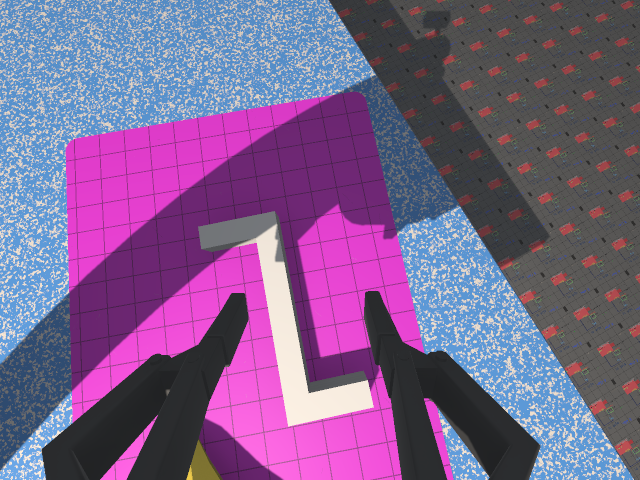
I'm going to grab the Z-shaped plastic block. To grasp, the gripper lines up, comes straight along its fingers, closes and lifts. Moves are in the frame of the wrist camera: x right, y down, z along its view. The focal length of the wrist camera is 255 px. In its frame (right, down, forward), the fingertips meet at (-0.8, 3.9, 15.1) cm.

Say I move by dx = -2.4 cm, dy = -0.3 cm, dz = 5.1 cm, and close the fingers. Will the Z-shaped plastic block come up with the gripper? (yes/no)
yes
